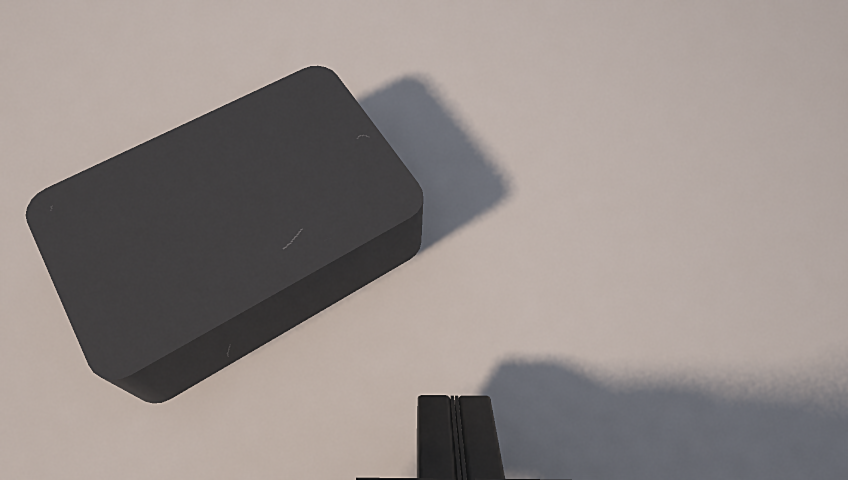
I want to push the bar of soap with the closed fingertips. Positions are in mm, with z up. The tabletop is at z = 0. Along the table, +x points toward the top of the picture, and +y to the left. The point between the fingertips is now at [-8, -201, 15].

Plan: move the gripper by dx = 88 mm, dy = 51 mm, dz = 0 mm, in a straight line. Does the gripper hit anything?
Yes.
